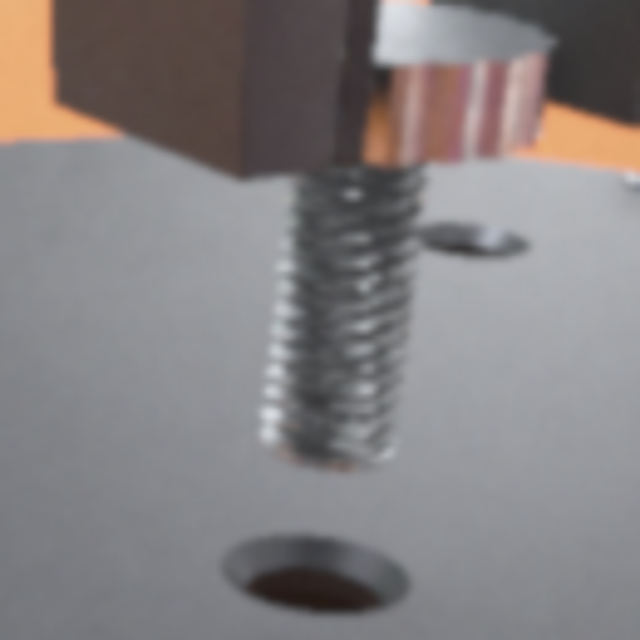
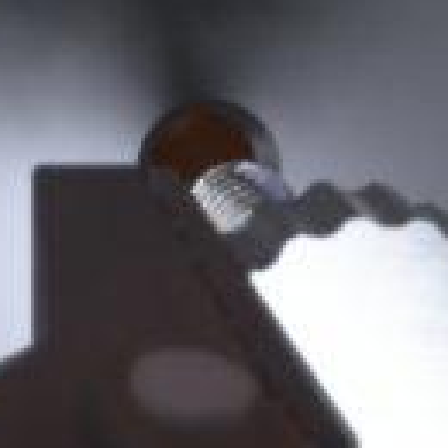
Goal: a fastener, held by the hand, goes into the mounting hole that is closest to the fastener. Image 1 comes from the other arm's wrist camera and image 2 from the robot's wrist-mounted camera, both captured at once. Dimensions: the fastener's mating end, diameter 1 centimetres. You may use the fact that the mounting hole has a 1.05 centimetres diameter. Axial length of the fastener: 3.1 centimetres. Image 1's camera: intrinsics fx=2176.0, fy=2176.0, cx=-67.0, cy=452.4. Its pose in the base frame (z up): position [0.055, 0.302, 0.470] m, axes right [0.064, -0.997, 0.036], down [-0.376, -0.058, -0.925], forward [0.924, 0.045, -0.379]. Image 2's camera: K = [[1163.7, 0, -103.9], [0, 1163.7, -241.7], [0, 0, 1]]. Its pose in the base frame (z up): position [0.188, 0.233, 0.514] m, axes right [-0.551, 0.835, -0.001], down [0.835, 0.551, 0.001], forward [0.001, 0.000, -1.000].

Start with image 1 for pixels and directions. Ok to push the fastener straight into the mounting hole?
Yes. It's lined up and straight, so guide it straight in.
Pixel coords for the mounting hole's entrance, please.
(314, 573)
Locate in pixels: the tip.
(327, 447)
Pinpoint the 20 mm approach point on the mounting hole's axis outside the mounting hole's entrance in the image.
(343, 321)
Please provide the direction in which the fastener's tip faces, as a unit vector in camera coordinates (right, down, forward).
[-0.04, 0.93, 0.38]
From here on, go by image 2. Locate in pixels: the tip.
(240, 213)
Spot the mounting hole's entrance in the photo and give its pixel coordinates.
(208, 171)
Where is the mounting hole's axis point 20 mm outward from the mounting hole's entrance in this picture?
(275, 259)
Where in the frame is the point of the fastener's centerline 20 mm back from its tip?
(321, 323)
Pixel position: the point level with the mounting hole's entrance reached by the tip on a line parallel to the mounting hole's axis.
(209, 172)
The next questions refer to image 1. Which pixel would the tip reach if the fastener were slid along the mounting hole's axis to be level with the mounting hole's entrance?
(313, 572)
